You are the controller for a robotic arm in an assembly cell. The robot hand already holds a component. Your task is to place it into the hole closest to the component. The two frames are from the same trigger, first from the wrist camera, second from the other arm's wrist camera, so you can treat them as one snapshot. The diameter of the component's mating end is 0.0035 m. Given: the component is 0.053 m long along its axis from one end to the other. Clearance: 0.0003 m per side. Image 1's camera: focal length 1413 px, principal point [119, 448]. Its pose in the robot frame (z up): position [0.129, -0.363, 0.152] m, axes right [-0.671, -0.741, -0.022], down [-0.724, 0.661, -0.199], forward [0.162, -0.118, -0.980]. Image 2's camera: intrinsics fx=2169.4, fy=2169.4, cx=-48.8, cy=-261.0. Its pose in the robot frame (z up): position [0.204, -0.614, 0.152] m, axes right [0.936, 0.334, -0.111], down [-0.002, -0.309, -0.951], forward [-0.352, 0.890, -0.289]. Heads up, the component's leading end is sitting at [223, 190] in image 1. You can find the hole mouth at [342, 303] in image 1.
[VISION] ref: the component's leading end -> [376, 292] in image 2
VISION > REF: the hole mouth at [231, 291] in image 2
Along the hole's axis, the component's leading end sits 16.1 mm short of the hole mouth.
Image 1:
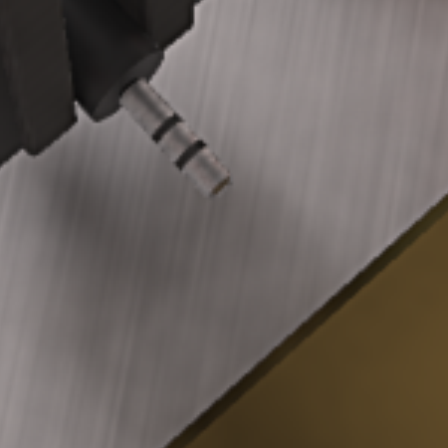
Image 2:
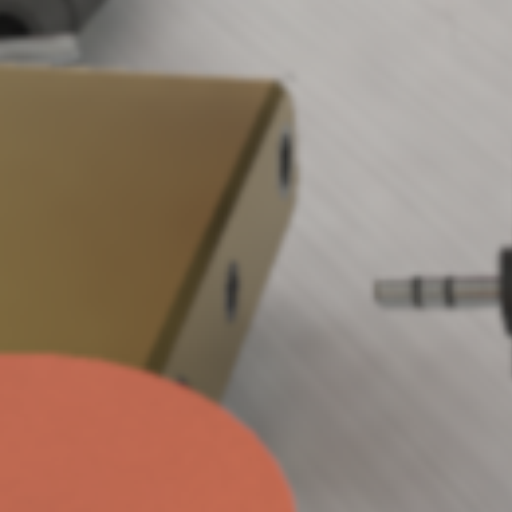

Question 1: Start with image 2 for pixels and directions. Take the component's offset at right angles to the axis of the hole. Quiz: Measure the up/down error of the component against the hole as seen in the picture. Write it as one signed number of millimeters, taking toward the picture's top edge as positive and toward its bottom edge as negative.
+1.3 mm
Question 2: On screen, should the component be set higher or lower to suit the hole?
lower
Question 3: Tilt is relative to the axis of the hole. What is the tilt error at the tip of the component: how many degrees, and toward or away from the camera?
3.3° away from the camera
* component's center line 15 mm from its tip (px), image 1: [121, 79]
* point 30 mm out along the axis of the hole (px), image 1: [135, 93]
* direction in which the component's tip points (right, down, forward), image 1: [0.67, 0.74, -0.06]
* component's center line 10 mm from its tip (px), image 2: [468, 291]
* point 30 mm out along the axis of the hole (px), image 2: [505, 315]
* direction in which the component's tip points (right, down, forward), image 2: [-0.92, 0.10, 0.38]
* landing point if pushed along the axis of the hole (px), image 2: [232, 279]
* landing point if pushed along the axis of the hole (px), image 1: [337, 306]
